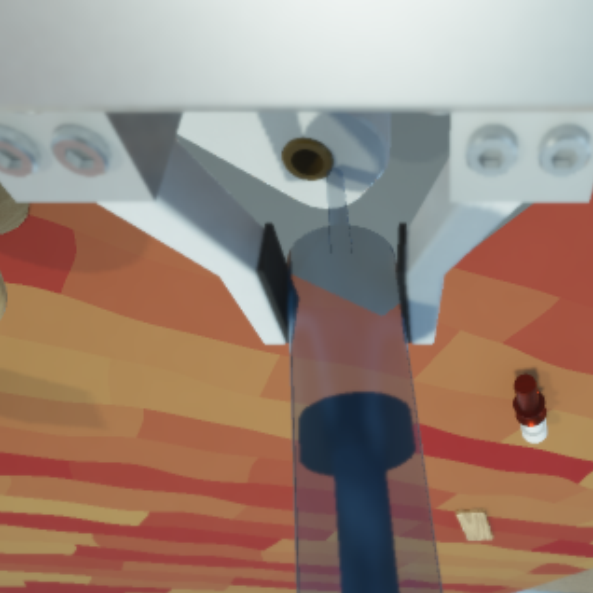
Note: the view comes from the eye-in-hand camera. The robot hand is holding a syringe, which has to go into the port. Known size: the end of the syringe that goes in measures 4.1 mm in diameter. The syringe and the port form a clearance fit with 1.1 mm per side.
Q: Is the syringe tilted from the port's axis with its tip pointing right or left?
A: left
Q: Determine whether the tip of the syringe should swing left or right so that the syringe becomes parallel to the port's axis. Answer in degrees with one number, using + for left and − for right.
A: -6
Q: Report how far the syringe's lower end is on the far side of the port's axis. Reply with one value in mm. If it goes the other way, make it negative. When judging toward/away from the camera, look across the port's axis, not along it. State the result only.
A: 1.2
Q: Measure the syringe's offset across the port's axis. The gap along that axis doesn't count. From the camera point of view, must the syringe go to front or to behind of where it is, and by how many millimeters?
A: To front, 1.2 mm
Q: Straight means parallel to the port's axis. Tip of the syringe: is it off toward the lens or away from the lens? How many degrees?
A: Away from the lens, 2°
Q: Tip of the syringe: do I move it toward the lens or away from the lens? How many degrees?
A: Toward the lens, 2°
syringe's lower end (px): (334, 174)
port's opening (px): (307, 162)
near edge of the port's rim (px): (308, 149)
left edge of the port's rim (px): (291, 159)
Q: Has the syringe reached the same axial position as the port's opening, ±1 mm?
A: yes
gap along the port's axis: 0.6 mm
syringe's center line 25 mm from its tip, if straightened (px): (326, 273)
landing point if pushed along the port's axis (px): (334, 172)
